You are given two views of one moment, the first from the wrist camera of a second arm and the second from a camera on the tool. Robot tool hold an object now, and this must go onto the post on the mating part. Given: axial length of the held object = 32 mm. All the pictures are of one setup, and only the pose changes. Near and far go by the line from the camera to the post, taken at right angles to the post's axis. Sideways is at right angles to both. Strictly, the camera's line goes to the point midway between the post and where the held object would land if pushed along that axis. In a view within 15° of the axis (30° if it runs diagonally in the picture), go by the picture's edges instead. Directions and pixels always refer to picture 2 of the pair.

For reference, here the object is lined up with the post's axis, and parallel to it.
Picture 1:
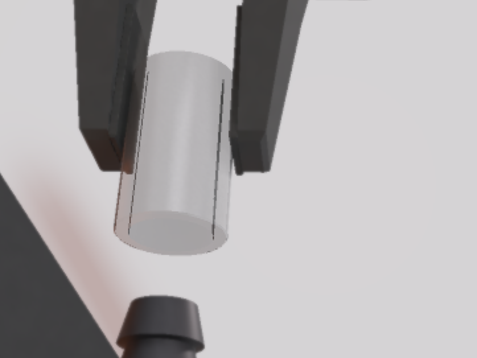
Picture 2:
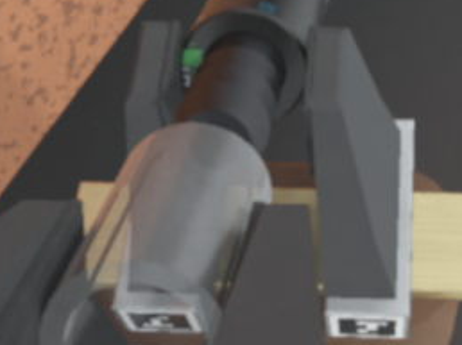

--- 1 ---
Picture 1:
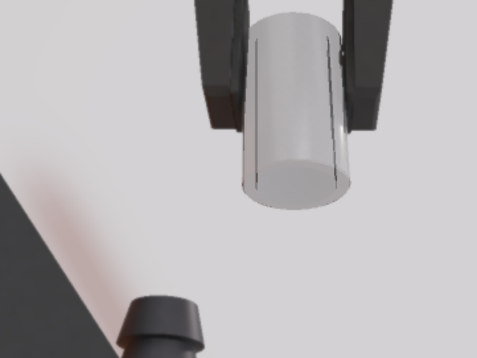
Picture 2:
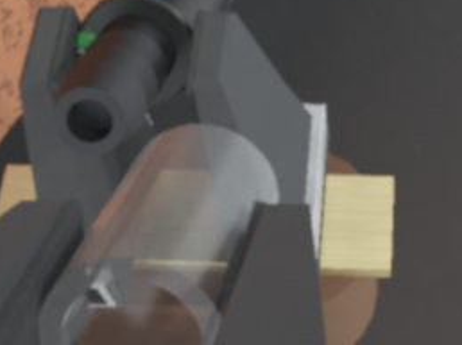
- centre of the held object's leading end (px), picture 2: (204, 192)
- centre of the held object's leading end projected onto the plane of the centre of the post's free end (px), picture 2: (232, 118)

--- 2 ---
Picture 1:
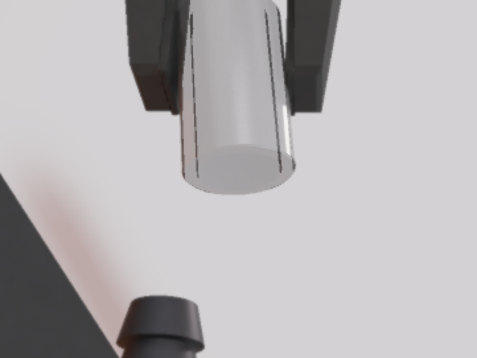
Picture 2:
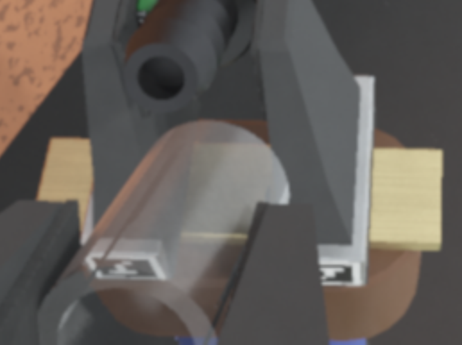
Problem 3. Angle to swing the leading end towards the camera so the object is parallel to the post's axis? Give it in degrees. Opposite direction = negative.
-4
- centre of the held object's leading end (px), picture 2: (215, 187)
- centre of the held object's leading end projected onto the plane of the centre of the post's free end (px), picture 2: (241, 115)

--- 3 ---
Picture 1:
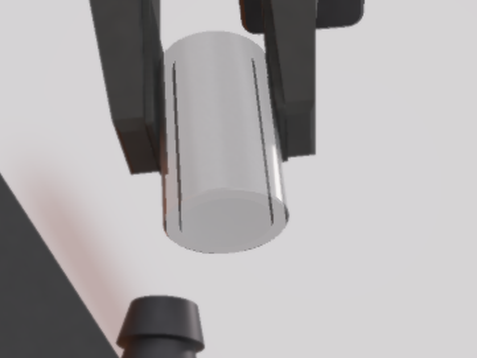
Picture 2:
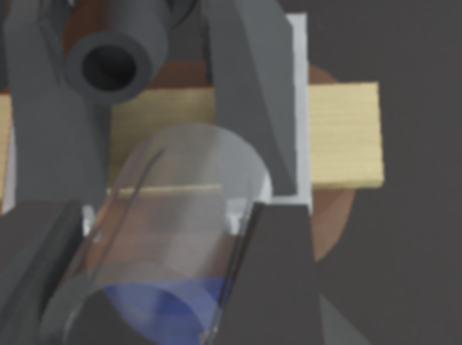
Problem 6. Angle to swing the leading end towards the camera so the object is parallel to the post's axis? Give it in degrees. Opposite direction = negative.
5
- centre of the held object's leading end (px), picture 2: (196, 190)
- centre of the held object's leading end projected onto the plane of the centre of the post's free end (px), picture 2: (199, 152)

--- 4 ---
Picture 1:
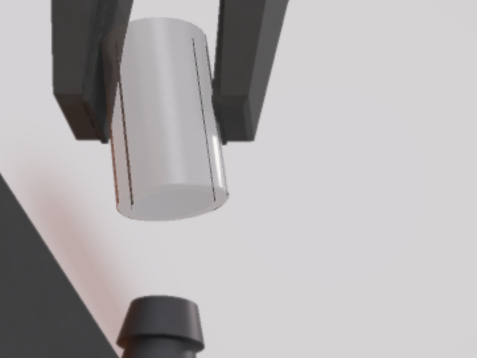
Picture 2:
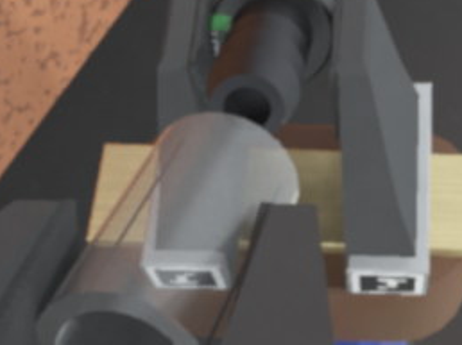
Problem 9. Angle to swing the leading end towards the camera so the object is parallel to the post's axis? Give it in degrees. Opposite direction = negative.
-10
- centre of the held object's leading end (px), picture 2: (225, 175)
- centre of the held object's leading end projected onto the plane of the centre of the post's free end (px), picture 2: (247, 110)

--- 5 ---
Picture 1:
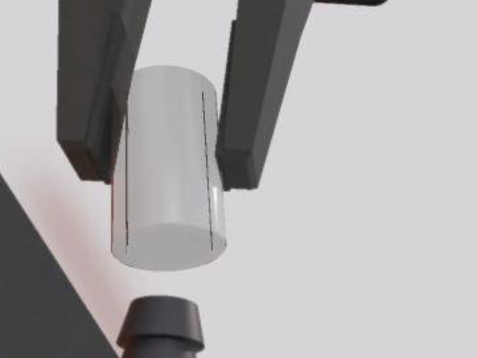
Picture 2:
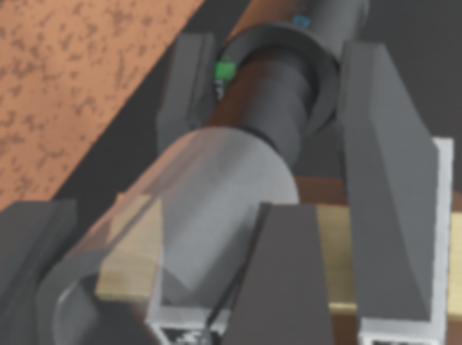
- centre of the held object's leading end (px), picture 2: (226, 197)
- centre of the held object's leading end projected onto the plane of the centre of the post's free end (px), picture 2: (242, 162)
